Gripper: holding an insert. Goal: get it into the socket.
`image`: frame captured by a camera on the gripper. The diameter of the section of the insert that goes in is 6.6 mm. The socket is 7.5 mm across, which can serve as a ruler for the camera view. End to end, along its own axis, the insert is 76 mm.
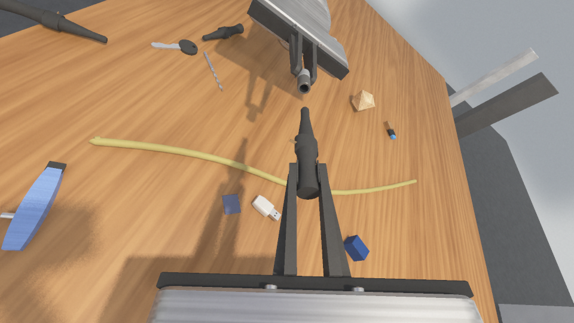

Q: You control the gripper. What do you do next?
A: It's lined up and straight, so slide it straight in.
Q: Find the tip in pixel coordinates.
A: [304, 109]
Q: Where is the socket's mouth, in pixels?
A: [304, 88]
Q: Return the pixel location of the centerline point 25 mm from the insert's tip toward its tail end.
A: [305, 131]
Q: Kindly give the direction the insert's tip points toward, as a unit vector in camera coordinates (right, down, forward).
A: [0.03, -0.77, 0.64]
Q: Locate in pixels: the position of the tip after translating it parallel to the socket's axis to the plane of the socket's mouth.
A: [304, 88]
